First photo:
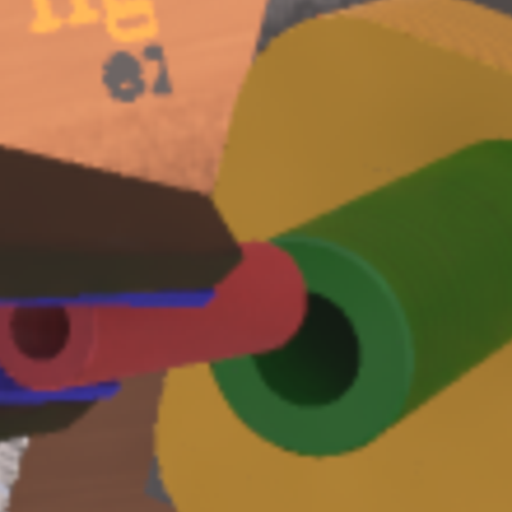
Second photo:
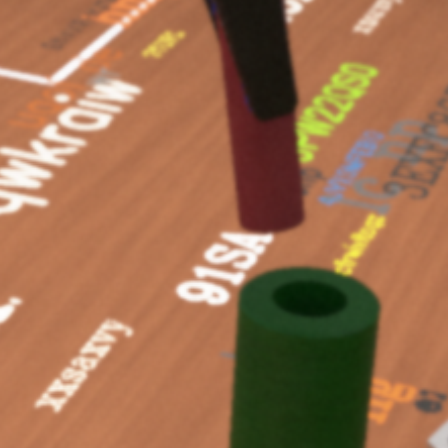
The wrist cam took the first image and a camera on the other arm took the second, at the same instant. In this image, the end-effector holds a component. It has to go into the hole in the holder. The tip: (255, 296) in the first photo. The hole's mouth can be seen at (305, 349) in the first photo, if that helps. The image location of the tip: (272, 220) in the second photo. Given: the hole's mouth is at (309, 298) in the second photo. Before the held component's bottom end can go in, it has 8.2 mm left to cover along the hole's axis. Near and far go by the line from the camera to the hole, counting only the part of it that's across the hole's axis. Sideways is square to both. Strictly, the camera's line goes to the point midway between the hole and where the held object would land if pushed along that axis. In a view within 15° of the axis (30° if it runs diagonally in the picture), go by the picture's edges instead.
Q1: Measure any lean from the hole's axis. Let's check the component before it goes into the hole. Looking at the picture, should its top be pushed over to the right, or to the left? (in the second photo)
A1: Right
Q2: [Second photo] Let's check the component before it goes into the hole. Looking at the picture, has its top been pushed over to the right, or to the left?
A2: Left
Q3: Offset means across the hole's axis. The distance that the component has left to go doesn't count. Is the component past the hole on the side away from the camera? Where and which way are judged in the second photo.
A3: Yes
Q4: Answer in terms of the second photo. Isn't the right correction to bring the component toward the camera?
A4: Yes
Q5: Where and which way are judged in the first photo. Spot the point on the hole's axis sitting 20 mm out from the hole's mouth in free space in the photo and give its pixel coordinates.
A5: (173, 426)
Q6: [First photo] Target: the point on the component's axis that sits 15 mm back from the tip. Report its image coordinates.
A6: (142, 312)
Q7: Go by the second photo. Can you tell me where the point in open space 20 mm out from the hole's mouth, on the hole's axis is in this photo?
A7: (323, 140)
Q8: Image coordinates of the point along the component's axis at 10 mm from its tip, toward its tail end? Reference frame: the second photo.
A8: (264, 138)
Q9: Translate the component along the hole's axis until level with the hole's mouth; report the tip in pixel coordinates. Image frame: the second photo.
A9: (267, 282)
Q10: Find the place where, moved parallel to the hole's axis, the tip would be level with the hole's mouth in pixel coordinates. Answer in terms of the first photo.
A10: (306, 270)
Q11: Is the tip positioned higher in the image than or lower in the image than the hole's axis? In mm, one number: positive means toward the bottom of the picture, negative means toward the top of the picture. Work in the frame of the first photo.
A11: -4.9
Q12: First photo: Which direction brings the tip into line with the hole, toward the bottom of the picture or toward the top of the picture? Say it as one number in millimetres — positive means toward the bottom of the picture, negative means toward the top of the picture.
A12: 4.9
